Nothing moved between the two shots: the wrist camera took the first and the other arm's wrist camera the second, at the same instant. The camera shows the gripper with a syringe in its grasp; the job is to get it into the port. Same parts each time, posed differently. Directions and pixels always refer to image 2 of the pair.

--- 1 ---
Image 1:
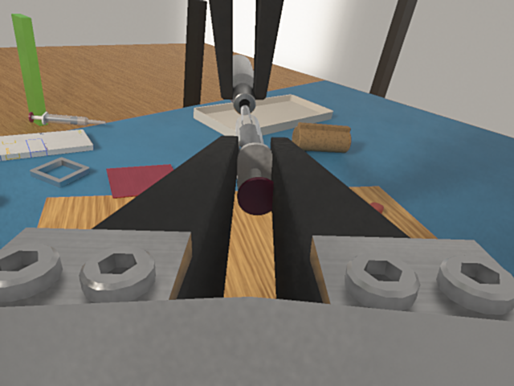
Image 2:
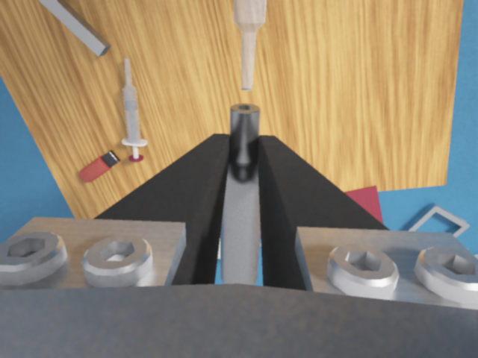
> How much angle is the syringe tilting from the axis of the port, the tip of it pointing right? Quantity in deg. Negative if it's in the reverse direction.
0
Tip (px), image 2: (246, 89)
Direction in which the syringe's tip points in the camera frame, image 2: [-0.03, 0.87, 0.49]
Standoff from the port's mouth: 6.7 mm

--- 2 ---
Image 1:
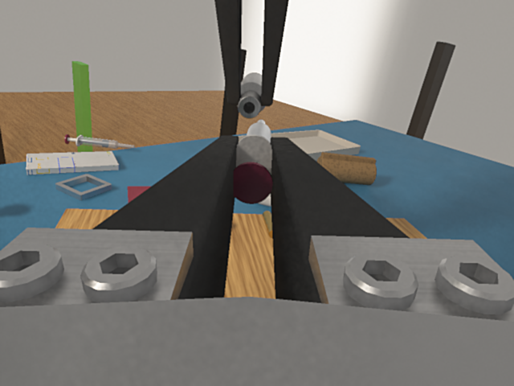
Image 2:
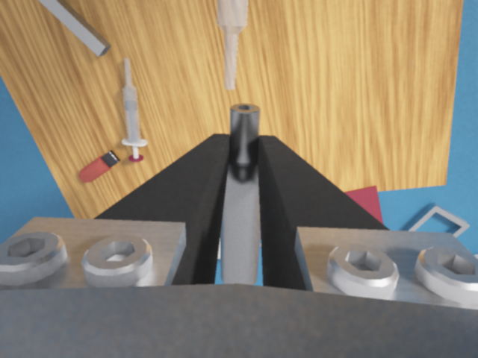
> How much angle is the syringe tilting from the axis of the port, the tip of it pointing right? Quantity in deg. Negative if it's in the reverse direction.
-1
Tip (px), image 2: (229, 88)
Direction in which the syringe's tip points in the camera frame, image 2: [-0.05, 0.86, 0.51]
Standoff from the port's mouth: 5.3 mm

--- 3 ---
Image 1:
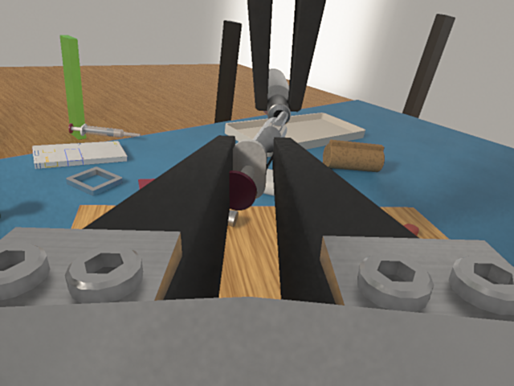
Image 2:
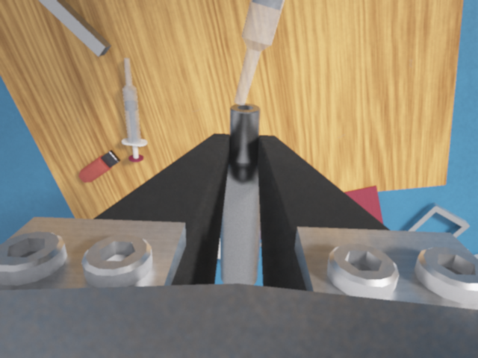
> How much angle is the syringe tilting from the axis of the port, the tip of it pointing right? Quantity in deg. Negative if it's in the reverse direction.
-14
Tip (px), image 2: (239, 103)
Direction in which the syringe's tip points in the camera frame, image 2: [-0.26, 0.84, 0.48]
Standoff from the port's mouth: 1.8 mm
